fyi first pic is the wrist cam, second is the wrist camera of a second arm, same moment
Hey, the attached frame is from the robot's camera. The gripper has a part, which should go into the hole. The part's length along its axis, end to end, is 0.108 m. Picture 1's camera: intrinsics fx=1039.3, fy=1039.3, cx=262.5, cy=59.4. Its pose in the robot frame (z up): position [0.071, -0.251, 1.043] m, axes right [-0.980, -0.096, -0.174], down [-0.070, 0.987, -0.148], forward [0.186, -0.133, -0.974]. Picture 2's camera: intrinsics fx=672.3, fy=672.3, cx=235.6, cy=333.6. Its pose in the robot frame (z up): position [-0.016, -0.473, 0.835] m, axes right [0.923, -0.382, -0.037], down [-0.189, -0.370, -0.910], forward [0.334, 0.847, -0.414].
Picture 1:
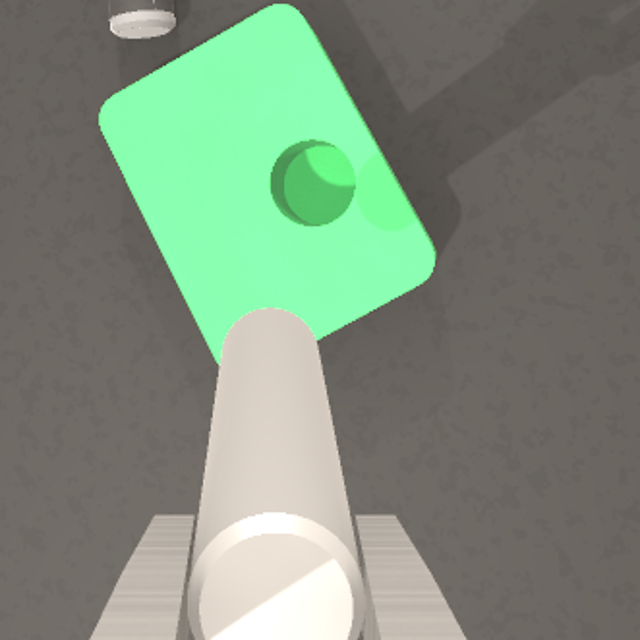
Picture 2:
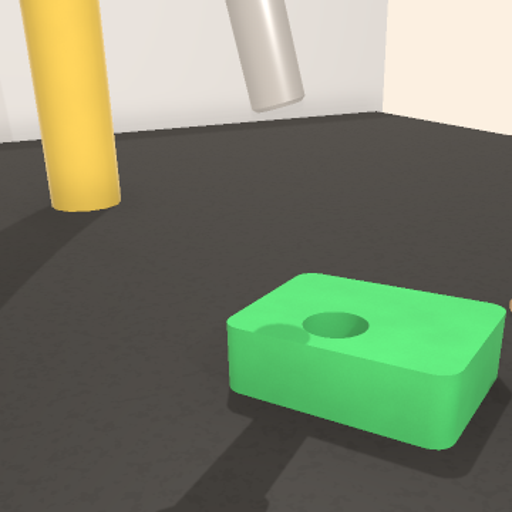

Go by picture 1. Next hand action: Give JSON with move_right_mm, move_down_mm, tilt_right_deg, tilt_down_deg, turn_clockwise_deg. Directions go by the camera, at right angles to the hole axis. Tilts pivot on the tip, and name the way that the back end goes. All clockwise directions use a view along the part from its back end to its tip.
{"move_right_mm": -0.5, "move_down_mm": -41.0, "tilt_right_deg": -10, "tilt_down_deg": -9, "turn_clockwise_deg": 0}
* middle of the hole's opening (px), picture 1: [312, 182]
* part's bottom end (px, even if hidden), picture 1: [270, 354]
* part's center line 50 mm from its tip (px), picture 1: [272, 434]
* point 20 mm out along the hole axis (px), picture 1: [303, 180]
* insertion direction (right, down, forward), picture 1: [0.17, 0.15, 0.97]
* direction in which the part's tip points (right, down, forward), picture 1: [0.00, 0.00, 1.00]
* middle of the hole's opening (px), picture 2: [335, 324]
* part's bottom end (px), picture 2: [279, 106]
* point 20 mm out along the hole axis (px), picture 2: [336, 277]
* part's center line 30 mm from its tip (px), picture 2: [260, 27]
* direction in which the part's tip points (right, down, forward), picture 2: [0.26, 0.90, 0.35]
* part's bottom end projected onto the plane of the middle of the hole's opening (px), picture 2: [281, 294]
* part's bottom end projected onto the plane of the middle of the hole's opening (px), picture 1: [314, 320]
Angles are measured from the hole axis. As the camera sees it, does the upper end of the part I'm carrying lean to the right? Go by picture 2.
No
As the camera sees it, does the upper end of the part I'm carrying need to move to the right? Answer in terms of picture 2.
Yes
